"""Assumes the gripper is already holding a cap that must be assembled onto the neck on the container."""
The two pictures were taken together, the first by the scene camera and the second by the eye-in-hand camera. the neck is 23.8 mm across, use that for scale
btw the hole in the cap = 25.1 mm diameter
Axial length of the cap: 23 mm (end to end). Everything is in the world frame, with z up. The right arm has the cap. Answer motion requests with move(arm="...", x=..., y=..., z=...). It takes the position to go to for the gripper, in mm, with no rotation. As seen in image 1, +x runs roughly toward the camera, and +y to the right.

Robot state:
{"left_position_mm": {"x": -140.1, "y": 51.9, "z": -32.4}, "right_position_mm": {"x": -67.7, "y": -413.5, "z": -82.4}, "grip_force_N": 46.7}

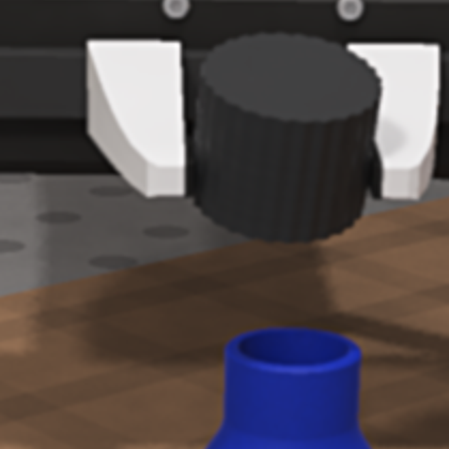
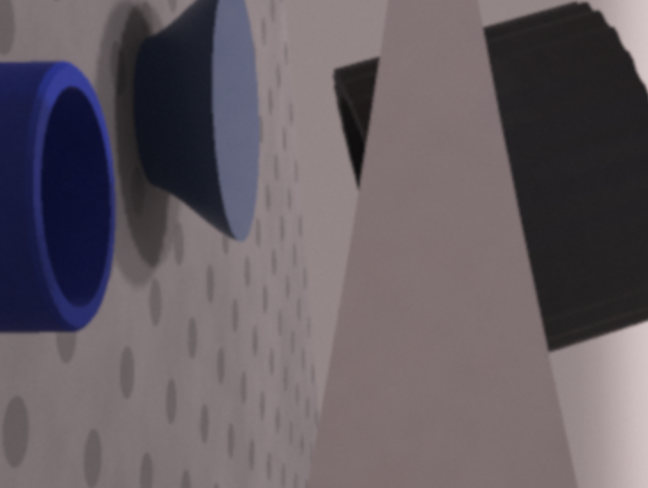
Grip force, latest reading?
46.7 N
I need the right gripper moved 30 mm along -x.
move(arm="right", x=-97.7, y=-413.5, z=-82.4)
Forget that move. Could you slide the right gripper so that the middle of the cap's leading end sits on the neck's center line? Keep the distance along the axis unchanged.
move(arm="right", x=-65.8, y=-410.1, z=-82.4)
